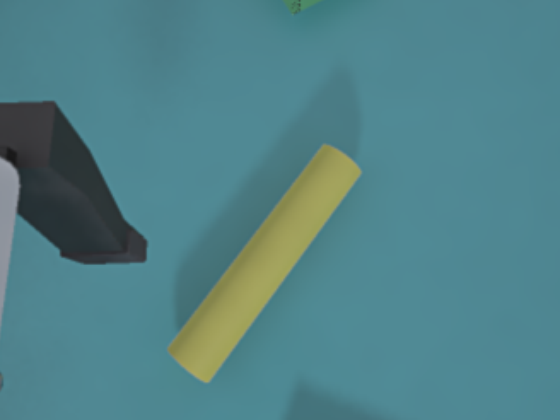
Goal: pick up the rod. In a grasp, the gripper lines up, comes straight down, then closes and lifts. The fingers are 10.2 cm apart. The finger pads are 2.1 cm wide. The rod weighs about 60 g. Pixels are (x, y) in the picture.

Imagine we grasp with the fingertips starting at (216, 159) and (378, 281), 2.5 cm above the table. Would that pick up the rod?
No
